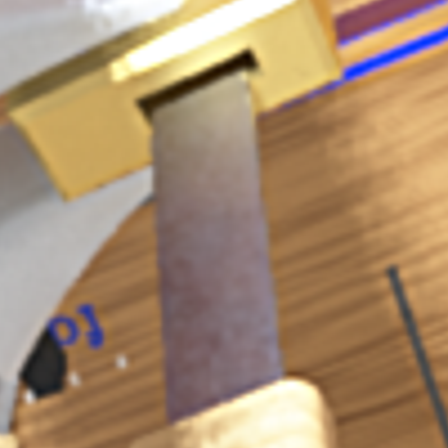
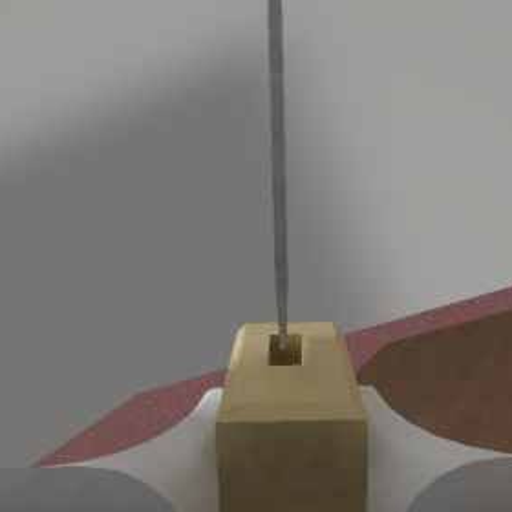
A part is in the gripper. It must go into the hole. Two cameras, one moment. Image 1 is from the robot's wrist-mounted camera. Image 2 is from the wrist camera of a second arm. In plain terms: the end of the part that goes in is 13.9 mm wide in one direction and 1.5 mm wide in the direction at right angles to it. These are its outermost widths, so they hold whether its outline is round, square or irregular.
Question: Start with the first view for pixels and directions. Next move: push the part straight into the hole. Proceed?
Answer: Yes. It's lined up and straight, so push it straight in.
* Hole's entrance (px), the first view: (198, 87)
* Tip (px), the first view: (198, 93)
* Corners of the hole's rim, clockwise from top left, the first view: (134, 100), (250, 46), (264, 74), (149, 127)
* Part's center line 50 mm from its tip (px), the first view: (222, 358)
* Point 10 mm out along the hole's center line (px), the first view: (203, 134)
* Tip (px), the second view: (283, 336)
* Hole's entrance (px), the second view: (285, 348)
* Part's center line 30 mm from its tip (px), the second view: (277, 77)
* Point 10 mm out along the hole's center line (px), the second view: (283, 269)
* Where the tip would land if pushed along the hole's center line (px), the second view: (283, 348)
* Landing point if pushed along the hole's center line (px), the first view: (198, 86)
